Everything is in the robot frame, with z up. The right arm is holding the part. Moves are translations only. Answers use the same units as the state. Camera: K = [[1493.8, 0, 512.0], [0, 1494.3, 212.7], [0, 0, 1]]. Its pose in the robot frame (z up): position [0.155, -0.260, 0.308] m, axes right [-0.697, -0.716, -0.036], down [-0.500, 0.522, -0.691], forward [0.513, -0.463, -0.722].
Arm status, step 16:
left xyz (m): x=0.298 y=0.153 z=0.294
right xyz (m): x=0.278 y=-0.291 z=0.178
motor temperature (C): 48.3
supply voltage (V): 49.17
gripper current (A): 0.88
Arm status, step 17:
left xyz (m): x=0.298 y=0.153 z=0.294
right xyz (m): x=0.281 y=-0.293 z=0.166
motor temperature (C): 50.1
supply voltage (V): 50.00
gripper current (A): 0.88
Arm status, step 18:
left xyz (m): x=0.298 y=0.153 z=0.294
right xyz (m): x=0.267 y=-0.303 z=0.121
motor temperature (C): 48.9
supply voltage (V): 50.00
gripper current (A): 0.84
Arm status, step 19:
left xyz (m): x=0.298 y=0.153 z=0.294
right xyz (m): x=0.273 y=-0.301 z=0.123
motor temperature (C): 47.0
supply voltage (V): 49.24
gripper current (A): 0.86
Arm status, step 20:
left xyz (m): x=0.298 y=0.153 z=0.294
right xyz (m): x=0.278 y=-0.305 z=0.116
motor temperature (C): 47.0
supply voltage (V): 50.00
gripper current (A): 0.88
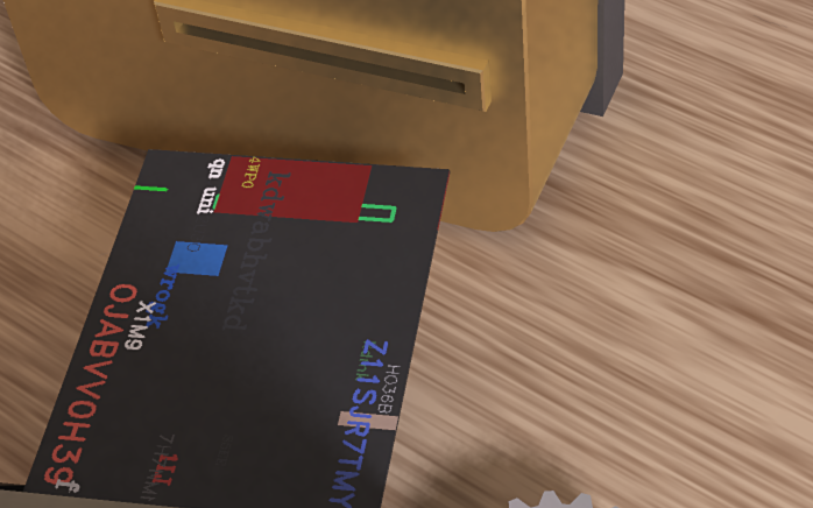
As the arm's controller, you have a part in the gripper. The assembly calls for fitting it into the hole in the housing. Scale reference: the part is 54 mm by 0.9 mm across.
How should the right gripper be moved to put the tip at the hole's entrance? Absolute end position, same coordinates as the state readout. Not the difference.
x=0.284 y=-0.316 z=0.129
